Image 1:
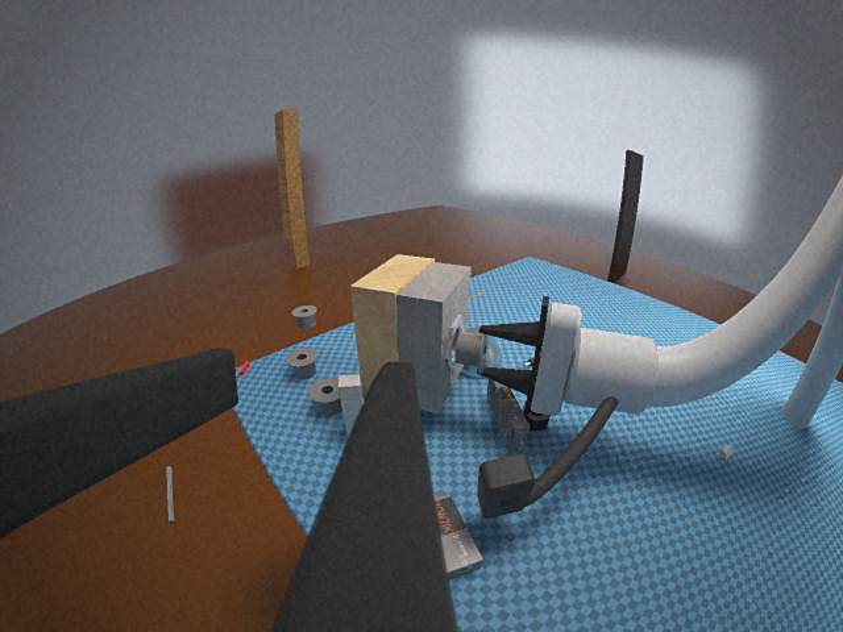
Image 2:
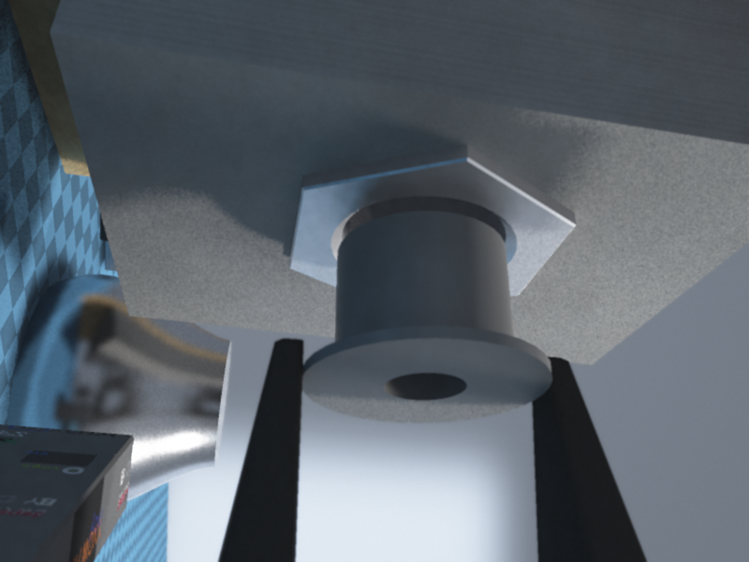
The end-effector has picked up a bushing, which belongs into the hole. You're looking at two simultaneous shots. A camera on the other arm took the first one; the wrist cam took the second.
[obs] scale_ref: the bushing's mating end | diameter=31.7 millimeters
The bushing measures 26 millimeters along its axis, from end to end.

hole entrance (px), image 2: [423, 249]
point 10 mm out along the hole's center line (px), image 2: [423, 294]
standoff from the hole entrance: 4.3 mm
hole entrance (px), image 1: [456, 343]
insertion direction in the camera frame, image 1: [-0.93, -0.17, 0.33]
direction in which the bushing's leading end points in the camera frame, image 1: [-0.93, -0.14, 0.35]
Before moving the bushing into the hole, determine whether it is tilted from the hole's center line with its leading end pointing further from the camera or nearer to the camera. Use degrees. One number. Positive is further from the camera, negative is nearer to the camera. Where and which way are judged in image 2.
-0.3
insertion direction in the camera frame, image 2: [0.03, -0.89, 0.46]
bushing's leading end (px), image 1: [459, 347]
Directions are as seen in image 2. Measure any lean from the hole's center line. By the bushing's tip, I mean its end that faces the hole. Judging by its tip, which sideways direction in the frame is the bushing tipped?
Left
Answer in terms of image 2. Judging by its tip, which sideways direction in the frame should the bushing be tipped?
Right
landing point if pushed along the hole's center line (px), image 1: [455, 346]
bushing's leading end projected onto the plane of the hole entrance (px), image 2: [421, 237]
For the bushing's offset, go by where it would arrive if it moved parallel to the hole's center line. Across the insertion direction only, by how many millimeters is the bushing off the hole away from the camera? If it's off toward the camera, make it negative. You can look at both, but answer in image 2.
-4.4 mm
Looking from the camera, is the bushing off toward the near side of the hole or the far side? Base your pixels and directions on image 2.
Near side
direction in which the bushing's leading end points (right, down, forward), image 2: [0.00, -0.89, 0.46]
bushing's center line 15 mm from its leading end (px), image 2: [423, 329]
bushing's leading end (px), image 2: [421, 257]
